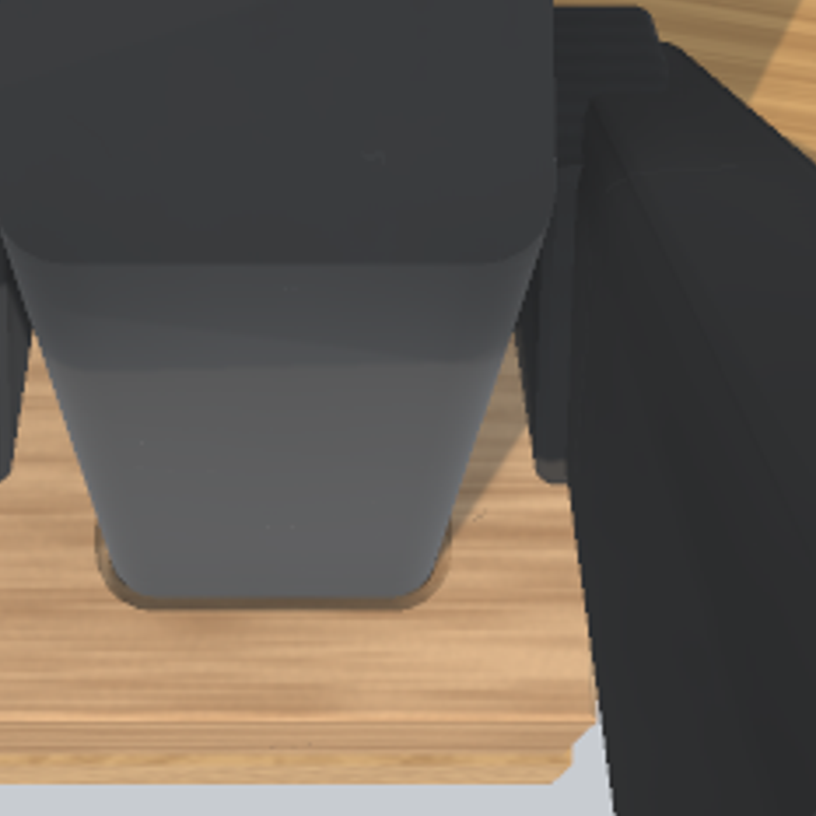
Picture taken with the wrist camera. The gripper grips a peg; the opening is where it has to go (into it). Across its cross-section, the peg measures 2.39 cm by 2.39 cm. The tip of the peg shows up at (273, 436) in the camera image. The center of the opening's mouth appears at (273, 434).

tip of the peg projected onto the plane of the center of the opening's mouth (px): (273, 436)
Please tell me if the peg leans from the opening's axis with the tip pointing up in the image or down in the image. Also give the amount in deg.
down, 0.2°
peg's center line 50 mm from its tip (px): (273, 288)
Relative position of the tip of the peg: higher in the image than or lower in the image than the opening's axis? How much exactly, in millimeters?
lower, 0.1 mm
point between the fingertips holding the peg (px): (273, 149)
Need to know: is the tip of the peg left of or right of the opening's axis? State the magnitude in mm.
0.0 mm
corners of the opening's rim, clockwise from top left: (111, 275), (435, 275), (439, 598), (108, 598)
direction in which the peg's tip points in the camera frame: [0.00, 0.24, 0.97]
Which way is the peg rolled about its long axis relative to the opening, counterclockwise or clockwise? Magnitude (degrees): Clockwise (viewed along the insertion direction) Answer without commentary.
0.0°
